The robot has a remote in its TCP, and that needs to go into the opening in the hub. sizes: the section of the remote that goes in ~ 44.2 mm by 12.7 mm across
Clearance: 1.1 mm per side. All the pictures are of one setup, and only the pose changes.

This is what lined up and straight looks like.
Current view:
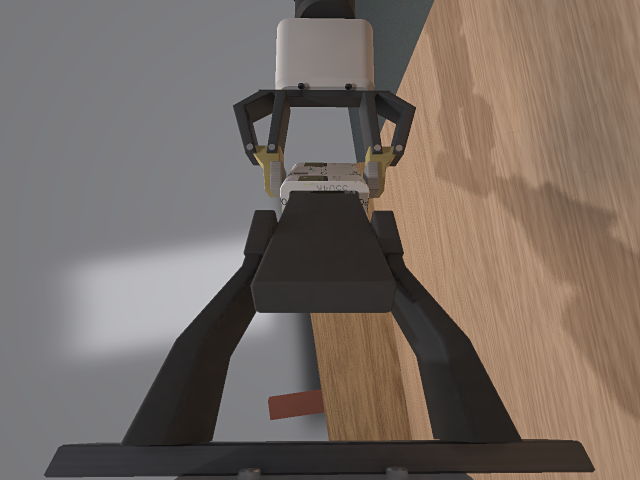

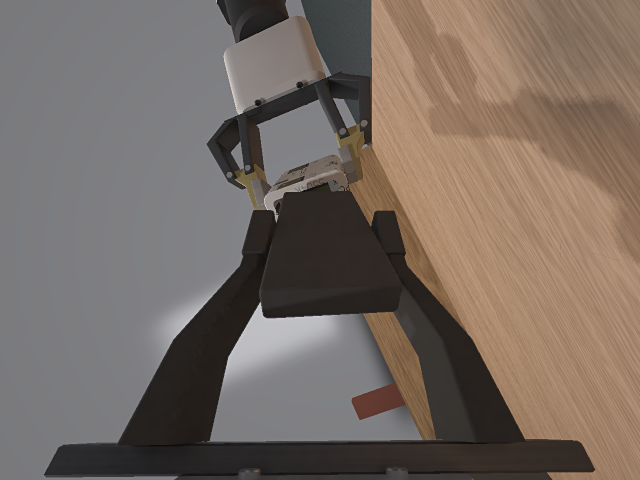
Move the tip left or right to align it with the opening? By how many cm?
left, 0.72 cm

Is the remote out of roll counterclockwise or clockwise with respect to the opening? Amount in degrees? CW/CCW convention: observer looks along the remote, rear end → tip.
clockwise, 19.7°

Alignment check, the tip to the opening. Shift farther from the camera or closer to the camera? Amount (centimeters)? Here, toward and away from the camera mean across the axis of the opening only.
farther, 0.32 cm

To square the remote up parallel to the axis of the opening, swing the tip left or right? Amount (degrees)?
right, 4.4°
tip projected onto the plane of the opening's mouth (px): (318, 197)
